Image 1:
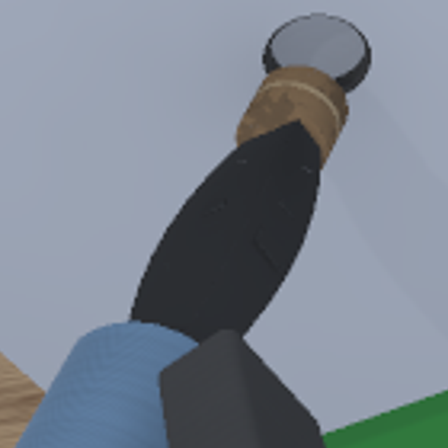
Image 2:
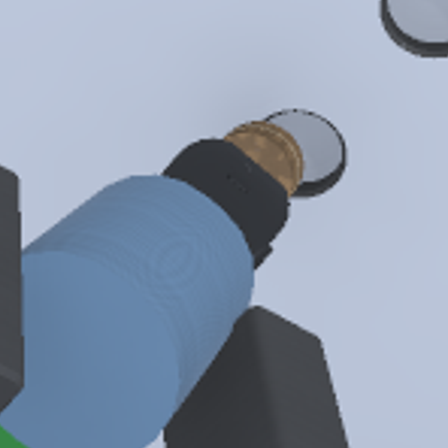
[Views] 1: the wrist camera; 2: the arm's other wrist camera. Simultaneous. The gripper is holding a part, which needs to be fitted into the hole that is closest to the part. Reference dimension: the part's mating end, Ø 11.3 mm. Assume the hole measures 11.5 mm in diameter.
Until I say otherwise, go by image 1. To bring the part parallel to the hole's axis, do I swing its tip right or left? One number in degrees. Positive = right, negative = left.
-14
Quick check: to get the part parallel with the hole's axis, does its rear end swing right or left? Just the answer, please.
right
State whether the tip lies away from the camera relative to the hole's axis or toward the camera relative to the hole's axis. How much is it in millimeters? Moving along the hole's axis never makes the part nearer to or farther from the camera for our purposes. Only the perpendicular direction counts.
4.1 mm away
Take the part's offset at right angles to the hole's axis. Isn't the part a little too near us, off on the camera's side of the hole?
No
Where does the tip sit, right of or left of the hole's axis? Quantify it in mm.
1.0 mm left
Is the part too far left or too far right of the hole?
left
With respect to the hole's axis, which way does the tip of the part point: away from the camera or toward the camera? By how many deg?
0 degrees
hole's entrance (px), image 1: x=316, y=59
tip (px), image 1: x=303, y=102
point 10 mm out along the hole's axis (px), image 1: x=311, y=111
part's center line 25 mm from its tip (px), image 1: x=234, y=233
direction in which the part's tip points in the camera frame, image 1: [0.45, -0.71, 0.55]
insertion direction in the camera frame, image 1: [0.22, -0.75, 0.62]
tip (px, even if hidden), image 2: x=260, y=163
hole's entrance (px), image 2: x=296, y=154
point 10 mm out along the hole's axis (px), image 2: x=285, y=189
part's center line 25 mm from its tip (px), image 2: x=215, y=208
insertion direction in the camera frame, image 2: [0.33, -0.45, 0.83]
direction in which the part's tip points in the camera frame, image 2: [0.39, -0.23, 0.89]
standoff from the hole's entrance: 3.2 mm
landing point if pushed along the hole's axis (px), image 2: x=264, y=152
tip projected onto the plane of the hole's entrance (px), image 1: x=305, y=86
